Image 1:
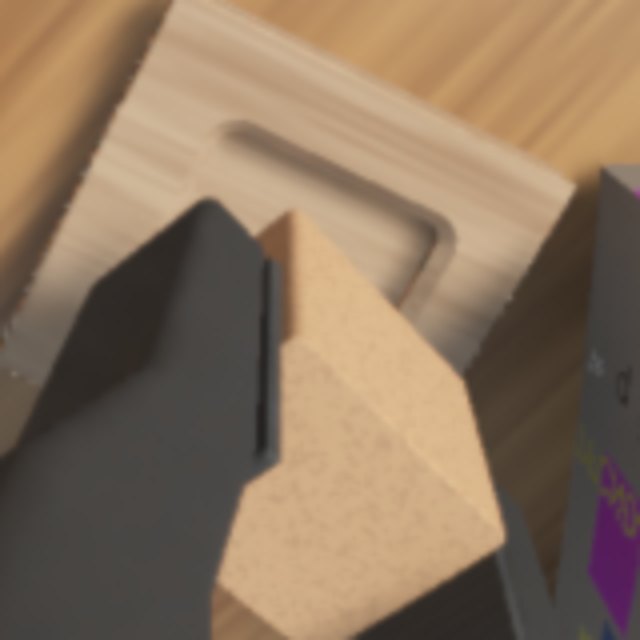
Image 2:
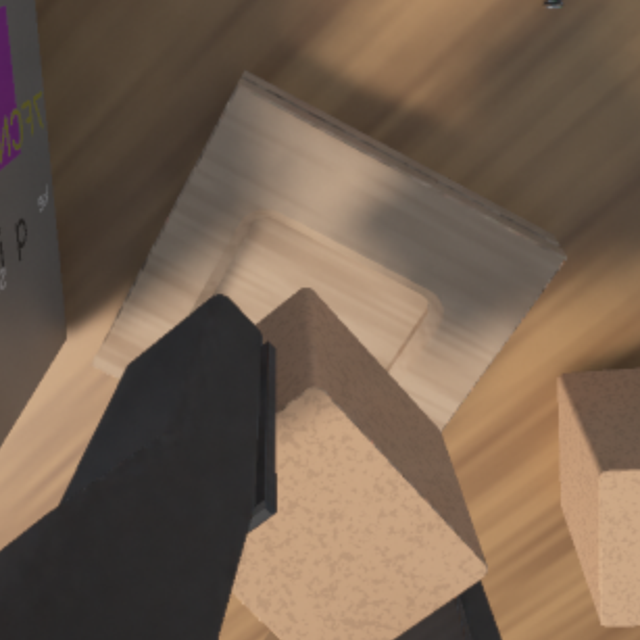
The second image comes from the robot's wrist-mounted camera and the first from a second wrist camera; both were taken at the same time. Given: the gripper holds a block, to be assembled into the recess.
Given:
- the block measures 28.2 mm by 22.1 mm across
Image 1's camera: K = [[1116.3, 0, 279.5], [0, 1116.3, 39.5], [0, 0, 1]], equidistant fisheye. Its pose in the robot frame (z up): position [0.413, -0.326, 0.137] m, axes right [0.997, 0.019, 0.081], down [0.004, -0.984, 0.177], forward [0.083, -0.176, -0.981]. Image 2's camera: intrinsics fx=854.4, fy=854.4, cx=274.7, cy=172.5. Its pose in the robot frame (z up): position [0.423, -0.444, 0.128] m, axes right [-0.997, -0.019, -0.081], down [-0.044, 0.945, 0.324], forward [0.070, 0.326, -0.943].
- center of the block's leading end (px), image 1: [302, 361]
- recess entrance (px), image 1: [293, 269]
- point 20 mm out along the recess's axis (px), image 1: [310, 339]
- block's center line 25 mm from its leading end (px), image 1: [307, 511]
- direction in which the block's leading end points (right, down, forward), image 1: [0.00, -0.25, 0.97]
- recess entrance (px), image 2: [309, 324]
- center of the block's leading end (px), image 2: [311, 411]
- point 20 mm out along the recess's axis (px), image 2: [303, 397]
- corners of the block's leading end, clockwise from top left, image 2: [176, 386], [307, 282], [445, 435], [316, 529]
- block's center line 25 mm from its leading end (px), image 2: [322, 539]
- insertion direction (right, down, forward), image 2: [0.08, -0.32, 0.94]
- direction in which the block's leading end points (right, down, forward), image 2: [0.00, -0.25, 0.97]
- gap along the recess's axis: 24 mm
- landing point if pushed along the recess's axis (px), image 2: [318, 321]
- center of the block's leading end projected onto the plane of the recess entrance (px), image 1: [282, 274]

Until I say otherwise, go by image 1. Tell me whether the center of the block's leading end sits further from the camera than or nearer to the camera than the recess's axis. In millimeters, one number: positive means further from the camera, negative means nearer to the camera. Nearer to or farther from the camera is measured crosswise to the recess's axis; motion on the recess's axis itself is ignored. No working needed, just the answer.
0

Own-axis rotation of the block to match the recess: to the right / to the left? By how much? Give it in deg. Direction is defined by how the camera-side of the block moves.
left, 21.6 deg

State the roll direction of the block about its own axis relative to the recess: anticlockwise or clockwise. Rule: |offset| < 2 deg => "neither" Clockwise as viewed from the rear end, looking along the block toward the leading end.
clockwise

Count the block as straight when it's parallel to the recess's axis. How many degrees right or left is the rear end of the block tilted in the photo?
5.4° left.

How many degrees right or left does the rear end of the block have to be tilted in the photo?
5.4° right.

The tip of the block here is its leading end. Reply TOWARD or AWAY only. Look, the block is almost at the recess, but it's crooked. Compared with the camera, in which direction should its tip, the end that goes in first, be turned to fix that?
AWAY

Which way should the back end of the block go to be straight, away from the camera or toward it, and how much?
Toward the camera, 3.3 degrees.

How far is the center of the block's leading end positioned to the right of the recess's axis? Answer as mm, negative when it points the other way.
-1

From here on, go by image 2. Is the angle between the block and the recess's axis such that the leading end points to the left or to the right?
left
